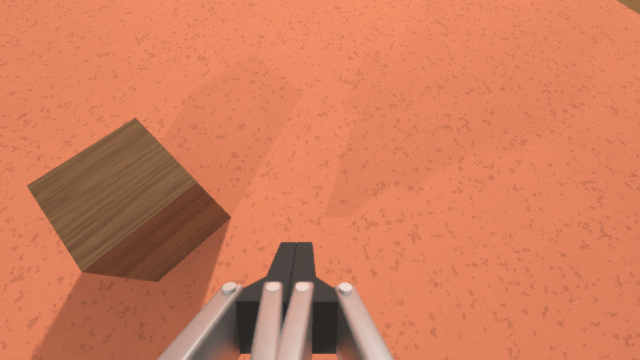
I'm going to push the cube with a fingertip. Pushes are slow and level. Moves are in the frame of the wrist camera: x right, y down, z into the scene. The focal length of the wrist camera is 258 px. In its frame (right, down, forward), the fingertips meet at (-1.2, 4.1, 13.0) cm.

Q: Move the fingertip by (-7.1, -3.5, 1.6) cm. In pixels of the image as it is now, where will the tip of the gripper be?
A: (173, 191)

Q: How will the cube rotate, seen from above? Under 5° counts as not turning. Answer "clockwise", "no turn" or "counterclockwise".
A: counterclockwise

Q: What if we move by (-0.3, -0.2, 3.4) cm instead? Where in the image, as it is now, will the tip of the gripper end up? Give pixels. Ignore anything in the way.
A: (297, 241)

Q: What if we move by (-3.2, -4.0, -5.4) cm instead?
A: (172, 184)

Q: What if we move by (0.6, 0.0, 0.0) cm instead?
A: (308, 262)

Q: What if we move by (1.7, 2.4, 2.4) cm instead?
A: (328, 289)

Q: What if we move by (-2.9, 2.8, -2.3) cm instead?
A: (221, 348)

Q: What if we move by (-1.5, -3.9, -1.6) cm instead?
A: (258, 185)

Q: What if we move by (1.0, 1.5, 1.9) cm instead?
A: (316, 277)
